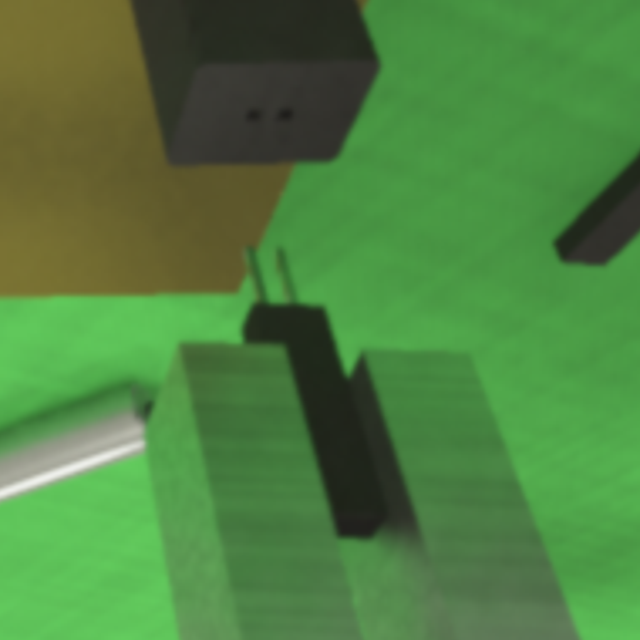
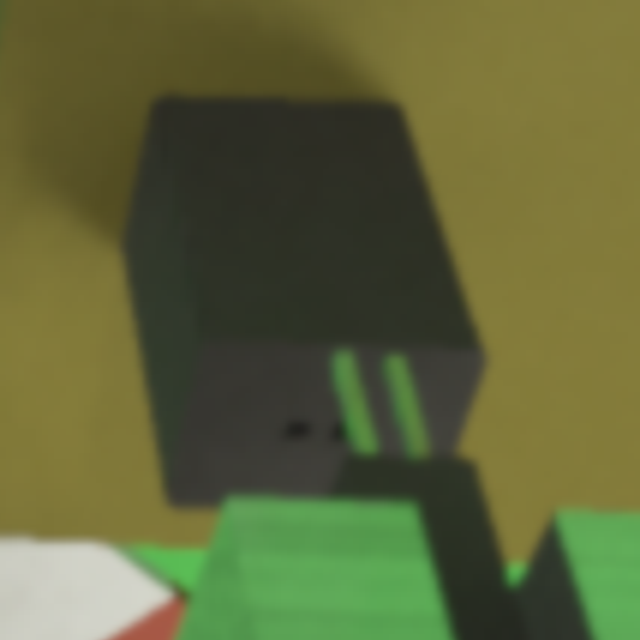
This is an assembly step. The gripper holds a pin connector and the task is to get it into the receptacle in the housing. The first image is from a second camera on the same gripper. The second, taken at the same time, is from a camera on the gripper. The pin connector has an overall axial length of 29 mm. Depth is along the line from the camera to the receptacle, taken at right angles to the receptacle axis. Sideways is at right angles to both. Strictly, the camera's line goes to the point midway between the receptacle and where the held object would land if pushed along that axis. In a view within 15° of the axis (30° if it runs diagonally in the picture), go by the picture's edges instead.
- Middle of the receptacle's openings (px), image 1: (269, 115)
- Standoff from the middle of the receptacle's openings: 0.64 cm
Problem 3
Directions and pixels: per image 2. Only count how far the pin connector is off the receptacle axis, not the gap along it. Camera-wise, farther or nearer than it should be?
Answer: Nearer
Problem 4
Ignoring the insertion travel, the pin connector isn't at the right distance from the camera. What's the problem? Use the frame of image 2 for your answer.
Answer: It's too close to the camera.
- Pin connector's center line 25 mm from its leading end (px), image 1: (327, 479)
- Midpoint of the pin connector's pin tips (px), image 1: (263, 249)
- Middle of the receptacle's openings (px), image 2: (320, 432)
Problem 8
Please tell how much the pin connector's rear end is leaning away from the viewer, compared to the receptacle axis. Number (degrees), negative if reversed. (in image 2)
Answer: 7
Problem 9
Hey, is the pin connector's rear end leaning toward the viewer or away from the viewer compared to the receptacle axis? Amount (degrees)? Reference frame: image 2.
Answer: Away, 7 deg
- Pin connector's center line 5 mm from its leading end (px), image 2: (386, 432)
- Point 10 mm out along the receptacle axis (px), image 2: (352, 559)
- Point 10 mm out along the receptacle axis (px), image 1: (296, 205)
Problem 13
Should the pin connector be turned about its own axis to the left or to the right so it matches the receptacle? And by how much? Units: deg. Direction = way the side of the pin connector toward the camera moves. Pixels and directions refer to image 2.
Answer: Hard to tell from this view: probably between 27 deg left and 5 deg right. A closer look or another angle would help.
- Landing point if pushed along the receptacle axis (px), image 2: (345, 281)
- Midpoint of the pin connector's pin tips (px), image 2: (367, 359)
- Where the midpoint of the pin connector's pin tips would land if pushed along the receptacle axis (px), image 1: (248, 195)
